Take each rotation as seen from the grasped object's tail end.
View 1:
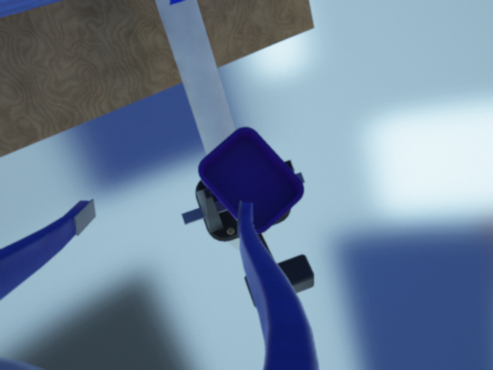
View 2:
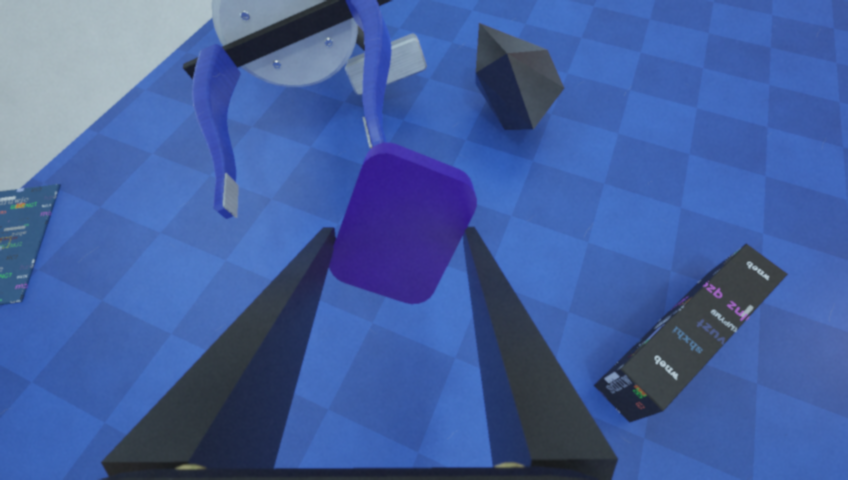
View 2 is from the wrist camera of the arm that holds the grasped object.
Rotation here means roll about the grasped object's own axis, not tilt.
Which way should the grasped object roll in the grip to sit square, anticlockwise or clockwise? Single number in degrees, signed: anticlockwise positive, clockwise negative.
22
